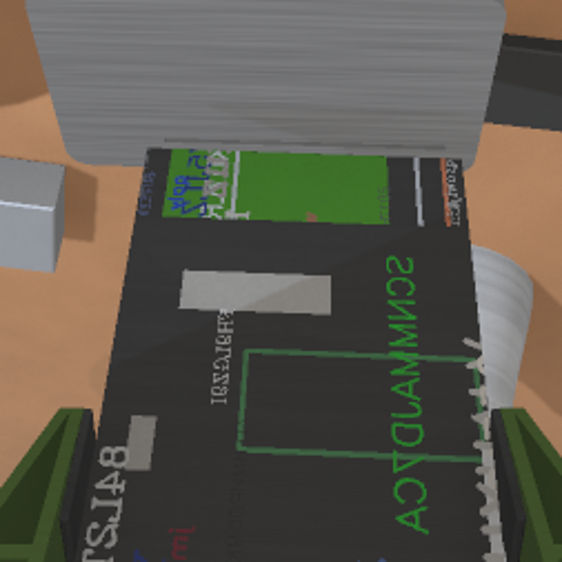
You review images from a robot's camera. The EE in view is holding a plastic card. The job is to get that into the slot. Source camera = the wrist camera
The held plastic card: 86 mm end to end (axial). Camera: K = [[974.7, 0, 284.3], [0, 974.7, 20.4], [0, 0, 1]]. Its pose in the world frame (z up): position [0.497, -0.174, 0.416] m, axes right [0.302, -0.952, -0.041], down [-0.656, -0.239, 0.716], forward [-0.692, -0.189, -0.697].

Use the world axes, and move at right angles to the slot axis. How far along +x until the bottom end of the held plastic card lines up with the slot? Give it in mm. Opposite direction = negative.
-14.4
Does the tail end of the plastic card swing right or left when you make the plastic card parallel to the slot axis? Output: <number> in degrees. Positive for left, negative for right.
0
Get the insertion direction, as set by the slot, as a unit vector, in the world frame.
[0.00, 0.00, -1.00]
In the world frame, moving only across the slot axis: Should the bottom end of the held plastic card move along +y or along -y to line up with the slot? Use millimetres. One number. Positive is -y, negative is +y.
+4.6
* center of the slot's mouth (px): [304, 144]
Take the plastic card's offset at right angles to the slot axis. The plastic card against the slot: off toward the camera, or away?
toward the camera
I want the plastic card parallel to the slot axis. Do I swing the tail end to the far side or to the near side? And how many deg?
0°
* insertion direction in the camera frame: [0.04, -0.72, 0.70]
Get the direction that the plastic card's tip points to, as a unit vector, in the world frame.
[-0.01, 0.00, -1.00]
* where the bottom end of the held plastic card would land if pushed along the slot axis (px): [305, 93]
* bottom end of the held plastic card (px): [303, 154]
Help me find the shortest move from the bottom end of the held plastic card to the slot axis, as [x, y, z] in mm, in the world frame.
[-14.4, -4.6, 0.0]
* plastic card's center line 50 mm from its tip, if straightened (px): [293, 451]
